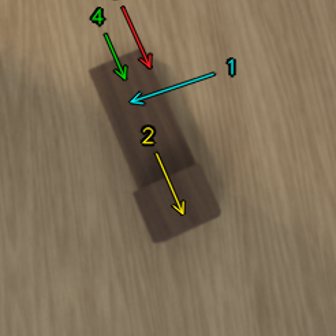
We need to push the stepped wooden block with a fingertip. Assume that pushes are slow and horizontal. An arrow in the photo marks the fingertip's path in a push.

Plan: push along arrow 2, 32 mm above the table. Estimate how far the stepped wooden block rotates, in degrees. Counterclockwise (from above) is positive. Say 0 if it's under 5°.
0
